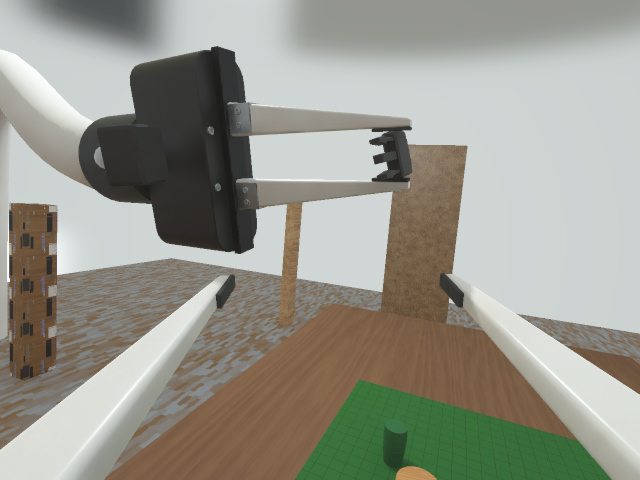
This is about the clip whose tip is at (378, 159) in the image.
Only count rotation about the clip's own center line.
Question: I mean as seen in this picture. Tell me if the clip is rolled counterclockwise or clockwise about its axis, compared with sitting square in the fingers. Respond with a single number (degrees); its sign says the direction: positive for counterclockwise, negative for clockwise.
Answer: 13

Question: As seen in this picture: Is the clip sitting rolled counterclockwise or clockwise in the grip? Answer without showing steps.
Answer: counterclockwise

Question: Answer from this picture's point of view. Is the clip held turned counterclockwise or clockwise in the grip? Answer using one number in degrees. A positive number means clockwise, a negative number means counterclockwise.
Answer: -13

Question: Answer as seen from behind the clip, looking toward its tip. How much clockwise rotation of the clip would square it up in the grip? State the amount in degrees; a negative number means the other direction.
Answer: -13
